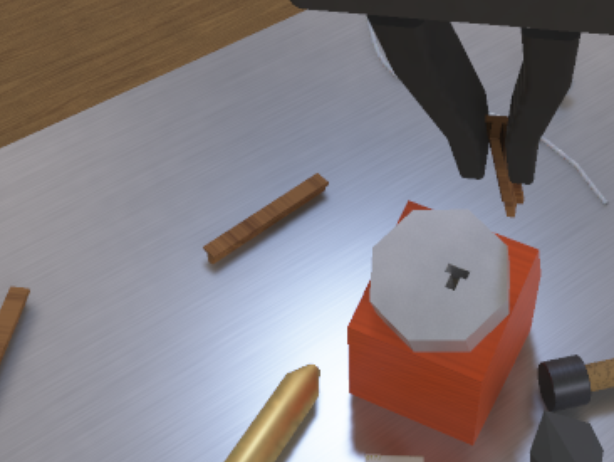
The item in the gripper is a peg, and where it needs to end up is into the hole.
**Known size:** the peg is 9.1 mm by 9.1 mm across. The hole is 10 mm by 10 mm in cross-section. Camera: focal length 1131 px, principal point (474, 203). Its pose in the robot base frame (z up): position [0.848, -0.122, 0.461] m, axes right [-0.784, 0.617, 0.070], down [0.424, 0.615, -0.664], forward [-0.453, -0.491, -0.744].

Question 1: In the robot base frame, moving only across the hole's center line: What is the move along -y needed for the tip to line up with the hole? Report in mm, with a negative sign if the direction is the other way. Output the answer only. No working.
-5.1
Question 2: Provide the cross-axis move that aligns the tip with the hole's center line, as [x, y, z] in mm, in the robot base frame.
[34.9, 5.1, -13.0]
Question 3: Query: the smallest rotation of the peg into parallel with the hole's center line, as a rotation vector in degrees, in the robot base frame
[-1, -1, 1]
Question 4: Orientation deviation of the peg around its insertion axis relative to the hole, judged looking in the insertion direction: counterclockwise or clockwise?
counterclockwise
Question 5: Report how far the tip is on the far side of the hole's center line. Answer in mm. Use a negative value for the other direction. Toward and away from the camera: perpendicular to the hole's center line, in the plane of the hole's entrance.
22.5
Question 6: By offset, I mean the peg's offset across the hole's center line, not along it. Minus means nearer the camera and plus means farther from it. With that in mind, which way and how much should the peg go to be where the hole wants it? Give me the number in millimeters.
-22.5 mm
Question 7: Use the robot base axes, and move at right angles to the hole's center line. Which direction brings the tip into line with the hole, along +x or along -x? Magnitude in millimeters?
+x, 34.9 mm
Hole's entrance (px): (454, 278)
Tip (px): (512, 207)
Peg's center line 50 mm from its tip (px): (502, 157)
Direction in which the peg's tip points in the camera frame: [0.11, 0.38, 0.92]
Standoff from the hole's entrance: 8.6 mm
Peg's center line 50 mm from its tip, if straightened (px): (505, 158)
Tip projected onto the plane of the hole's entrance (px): (513, 214)
